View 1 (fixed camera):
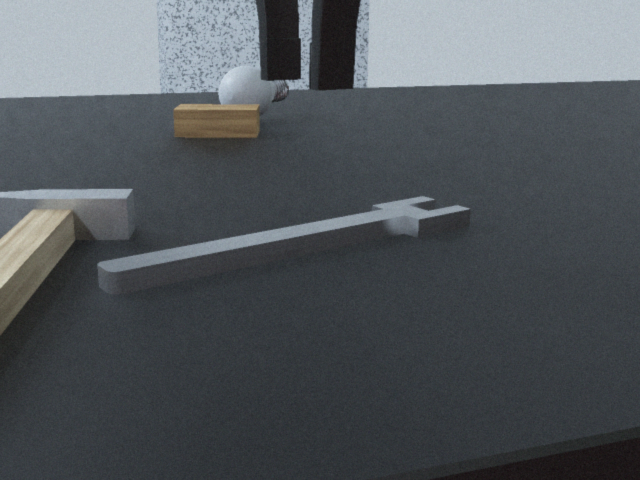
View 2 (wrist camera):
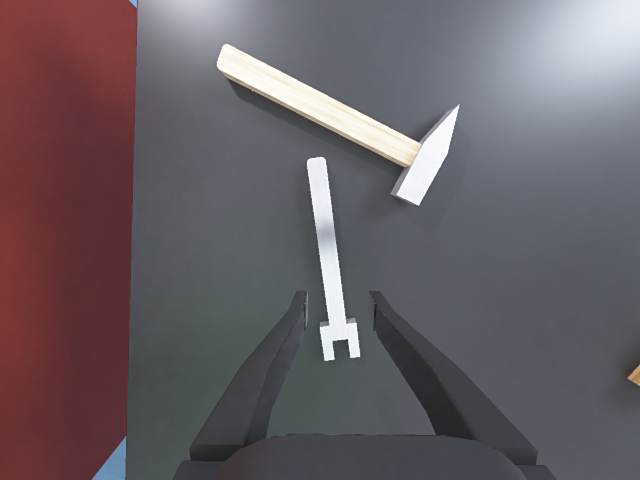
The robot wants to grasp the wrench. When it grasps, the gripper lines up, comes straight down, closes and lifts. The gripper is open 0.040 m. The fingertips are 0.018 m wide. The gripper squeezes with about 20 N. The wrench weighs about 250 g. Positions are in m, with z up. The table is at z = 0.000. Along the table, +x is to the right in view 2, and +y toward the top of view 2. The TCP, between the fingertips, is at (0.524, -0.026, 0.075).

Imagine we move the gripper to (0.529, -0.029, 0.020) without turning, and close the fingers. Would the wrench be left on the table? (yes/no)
yes
